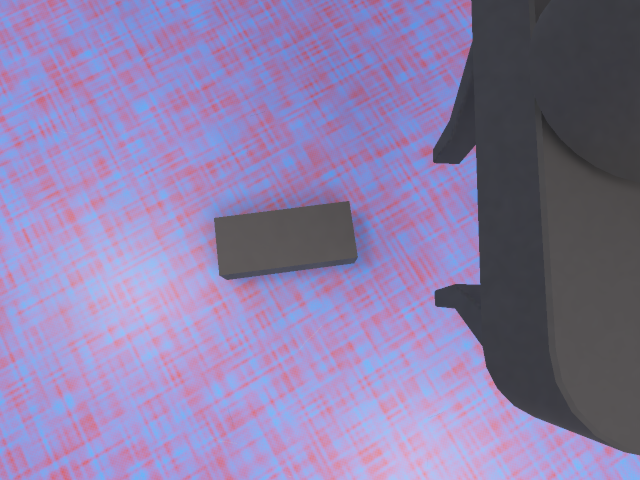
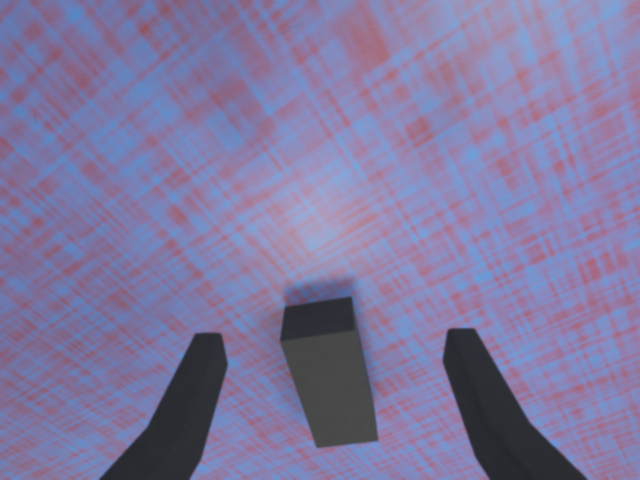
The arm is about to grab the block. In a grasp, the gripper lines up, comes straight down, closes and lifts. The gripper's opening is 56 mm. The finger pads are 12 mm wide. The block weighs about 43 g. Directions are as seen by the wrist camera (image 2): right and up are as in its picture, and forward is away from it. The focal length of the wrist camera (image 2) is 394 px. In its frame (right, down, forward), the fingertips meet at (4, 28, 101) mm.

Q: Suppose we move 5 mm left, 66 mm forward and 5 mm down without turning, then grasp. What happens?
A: It's held firmly, and lifts cleanly.

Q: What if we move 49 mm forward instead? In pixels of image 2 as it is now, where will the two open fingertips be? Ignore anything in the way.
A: (256, 314) and (403, 311)

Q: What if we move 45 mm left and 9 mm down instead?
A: (48, 383) and (265, 380)

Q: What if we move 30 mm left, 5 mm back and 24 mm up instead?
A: (96, 257) and (325, 251)

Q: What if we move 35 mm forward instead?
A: (249, 322) and (412, 319)

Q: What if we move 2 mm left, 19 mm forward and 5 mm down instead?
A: (235, 350) and (419, 347)

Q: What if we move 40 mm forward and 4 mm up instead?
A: (252, 306) and (408, 303)
